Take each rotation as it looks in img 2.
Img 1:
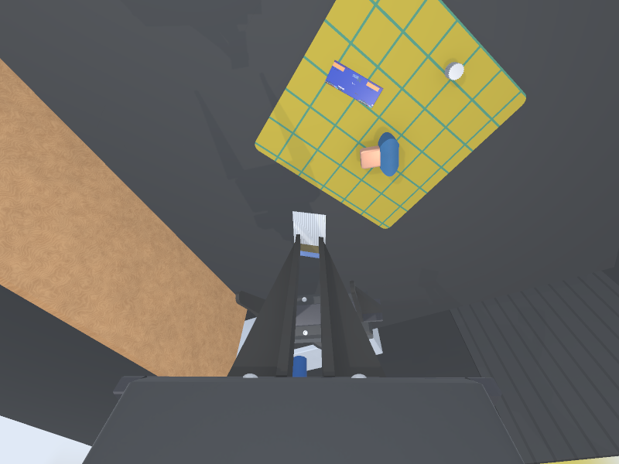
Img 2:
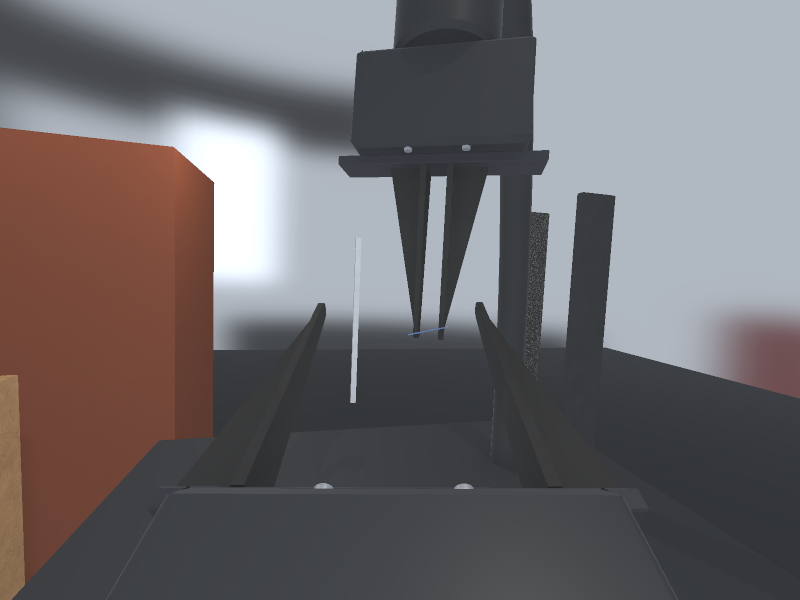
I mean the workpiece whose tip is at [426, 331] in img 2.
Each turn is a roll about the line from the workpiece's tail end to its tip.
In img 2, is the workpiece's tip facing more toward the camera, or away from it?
toward
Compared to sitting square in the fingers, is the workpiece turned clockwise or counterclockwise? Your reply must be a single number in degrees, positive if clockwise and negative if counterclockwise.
-14.9
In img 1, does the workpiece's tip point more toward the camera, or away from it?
away
